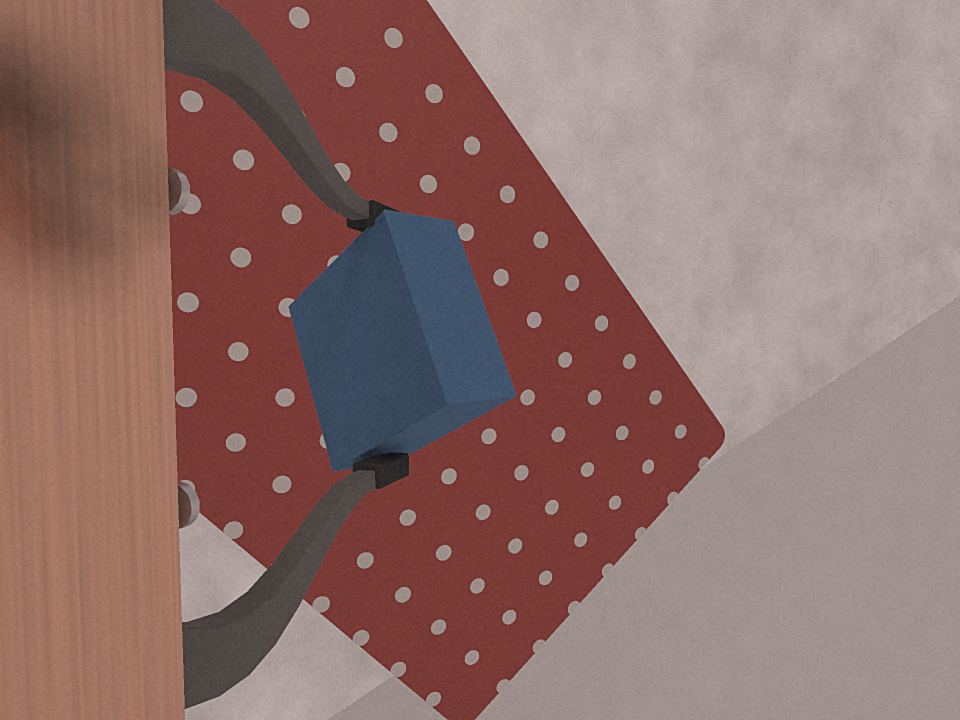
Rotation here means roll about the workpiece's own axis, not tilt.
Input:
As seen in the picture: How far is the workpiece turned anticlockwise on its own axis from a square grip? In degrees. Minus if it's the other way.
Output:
24
